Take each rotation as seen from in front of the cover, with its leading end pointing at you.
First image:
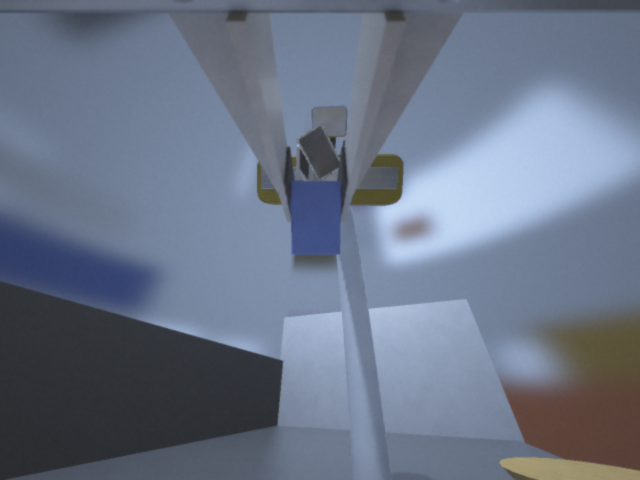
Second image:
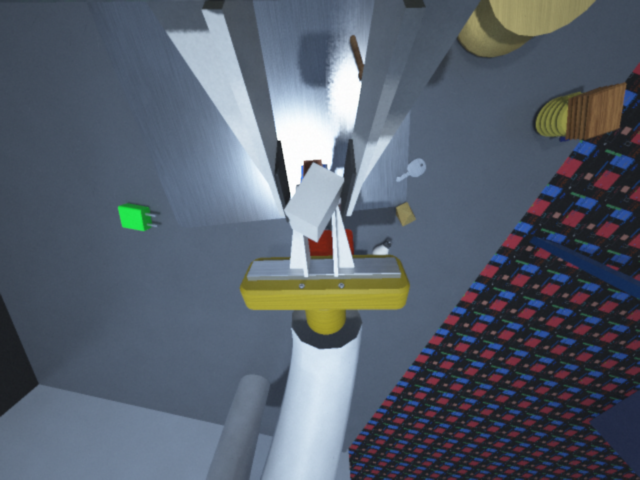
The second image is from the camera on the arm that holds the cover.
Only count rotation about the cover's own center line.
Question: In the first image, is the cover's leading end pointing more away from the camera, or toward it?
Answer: toward

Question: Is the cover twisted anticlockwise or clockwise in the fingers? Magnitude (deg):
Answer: 29° anticlockwise
